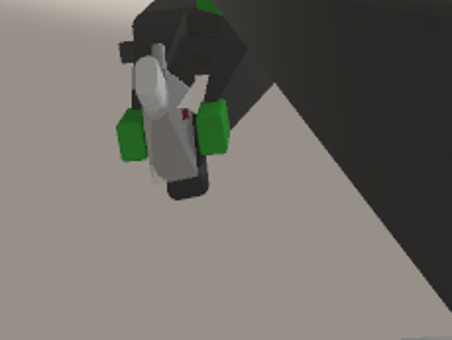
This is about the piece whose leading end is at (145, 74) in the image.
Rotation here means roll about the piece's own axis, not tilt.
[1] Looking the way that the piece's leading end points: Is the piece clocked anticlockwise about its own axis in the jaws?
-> No
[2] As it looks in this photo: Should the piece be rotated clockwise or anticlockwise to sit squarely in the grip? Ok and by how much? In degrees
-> Clockwise, 7°
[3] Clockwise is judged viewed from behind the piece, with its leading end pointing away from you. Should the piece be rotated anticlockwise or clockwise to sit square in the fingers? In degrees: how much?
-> Anticlockwise, 7°
